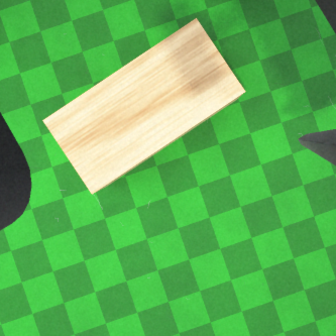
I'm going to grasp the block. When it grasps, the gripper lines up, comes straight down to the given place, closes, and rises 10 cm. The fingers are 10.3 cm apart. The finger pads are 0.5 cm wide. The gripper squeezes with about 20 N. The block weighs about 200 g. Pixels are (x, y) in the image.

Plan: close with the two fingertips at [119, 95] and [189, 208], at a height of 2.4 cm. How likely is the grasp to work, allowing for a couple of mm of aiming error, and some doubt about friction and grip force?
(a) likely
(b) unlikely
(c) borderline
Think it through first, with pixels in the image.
Way in: a finger hits the block at [112, 93].
Answer: b
